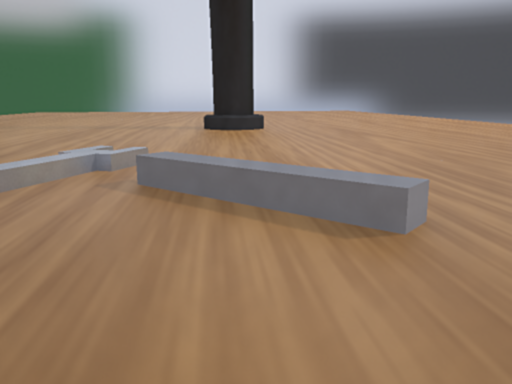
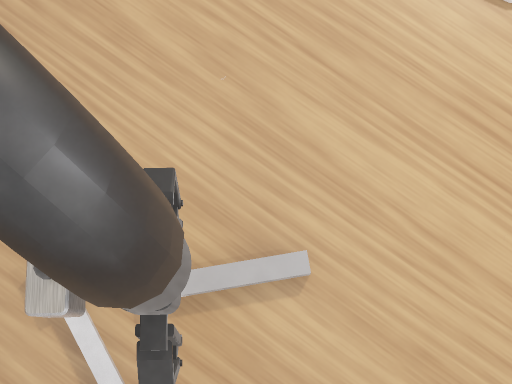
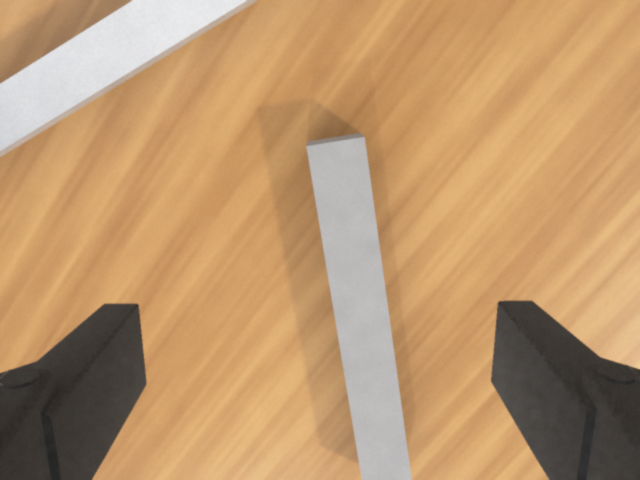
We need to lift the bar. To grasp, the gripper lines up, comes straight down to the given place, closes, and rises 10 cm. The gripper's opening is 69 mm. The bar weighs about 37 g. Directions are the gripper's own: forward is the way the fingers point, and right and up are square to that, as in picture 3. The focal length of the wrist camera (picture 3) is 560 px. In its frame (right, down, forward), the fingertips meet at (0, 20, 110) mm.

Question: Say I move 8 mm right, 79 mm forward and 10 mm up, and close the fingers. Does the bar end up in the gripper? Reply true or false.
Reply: false
